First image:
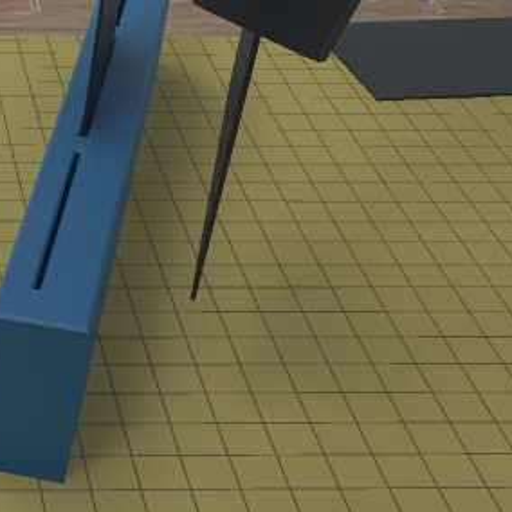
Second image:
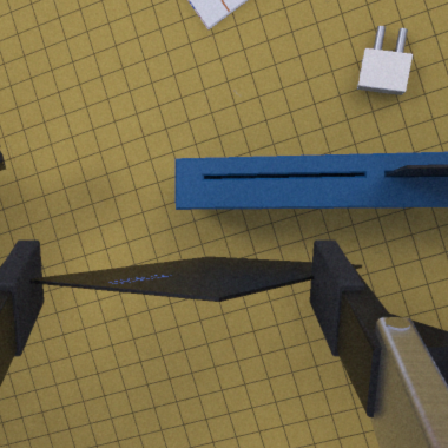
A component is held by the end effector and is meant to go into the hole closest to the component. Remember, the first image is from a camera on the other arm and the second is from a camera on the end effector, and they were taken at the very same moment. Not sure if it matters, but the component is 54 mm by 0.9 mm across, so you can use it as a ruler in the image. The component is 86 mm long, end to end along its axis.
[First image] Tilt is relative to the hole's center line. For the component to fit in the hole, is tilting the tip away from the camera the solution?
No

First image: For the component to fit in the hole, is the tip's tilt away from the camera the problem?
Yes

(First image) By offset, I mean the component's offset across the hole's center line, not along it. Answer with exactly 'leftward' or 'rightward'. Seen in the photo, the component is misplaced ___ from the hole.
rightward
